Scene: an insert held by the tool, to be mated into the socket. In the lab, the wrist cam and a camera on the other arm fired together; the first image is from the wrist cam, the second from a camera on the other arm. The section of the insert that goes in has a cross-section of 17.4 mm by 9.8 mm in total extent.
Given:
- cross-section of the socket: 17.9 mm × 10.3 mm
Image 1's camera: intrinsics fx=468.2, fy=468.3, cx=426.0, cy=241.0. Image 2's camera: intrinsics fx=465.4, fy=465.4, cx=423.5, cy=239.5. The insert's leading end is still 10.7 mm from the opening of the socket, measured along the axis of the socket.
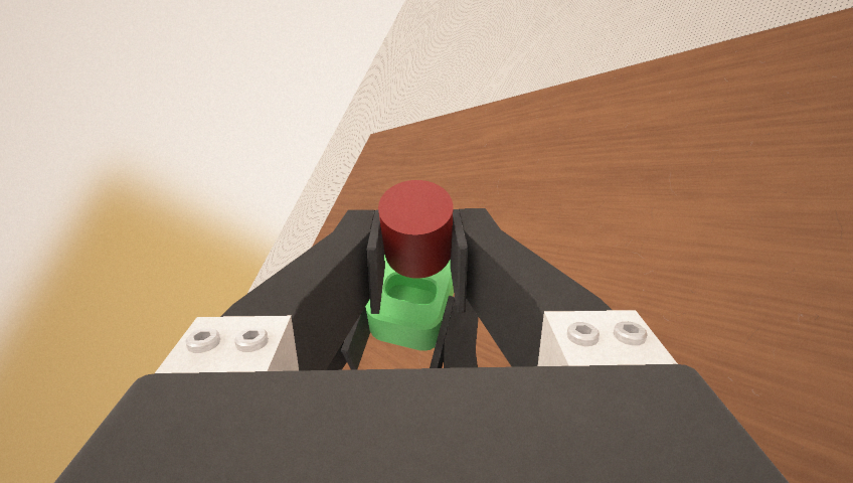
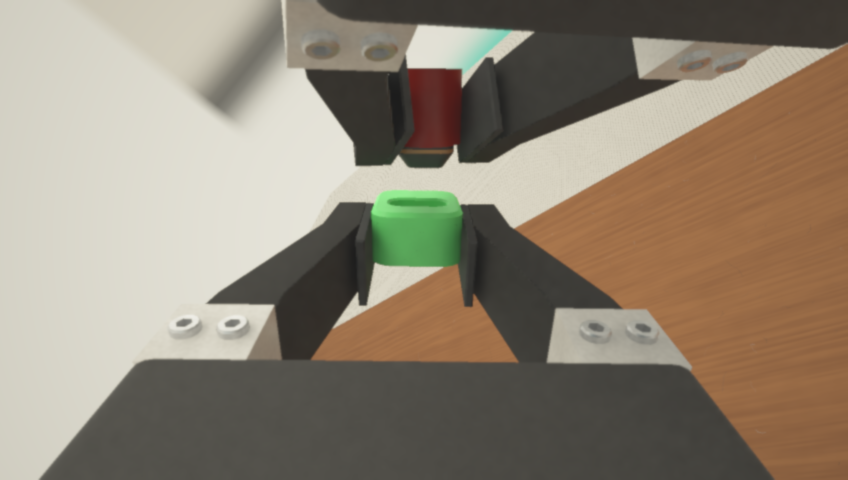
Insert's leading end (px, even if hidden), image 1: (418, 264)
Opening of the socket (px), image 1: (411, 287)
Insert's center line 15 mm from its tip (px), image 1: (417, 235)
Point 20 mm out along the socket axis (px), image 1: (409, 251)
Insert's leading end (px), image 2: (425, 166)
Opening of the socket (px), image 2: (417, 202)
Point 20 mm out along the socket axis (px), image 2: (418, 136)
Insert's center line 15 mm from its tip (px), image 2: (425, 116)
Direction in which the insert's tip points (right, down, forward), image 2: [0.00, 0.94, 0.34]
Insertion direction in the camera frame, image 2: [-0.02, 0.95, 0.31]
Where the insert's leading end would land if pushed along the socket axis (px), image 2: (424, 199)
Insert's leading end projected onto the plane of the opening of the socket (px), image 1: (419, 282)

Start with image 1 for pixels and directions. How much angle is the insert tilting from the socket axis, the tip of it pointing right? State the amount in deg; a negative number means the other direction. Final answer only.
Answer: 2

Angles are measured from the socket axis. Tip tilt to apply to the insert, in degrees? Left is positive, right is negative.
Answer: +2°

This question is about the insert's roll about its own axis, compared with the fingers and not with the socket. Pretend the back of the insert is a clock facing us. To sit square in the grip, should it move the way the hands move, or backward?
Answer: It should move backward, 19°.

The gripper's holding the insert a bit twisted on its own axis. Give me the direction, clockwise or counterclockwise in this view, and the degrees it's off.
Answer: Clockwise, 19°

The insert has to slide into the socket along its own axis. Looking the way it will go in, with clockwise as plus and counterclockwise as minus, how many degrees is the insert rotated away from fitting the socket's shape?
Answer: +3°

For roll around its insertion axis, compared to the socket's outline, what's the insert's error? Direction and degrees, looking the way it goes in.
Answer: Clockwise 3°

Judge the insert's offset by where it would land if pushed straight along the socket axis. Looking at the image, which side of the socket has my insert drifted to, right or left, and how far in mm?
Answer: Right, 2.8 mm

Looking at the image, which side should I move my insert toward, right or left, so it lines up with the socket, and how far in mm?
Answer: Left, 2.8 mm

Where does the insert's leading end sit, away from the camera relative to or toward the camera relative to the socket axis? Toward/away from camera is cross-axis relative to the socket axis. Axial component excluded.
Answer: Away

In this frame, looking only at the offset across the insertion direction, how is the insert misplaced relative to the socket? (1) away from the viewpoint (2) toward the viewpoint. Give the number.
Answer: 1
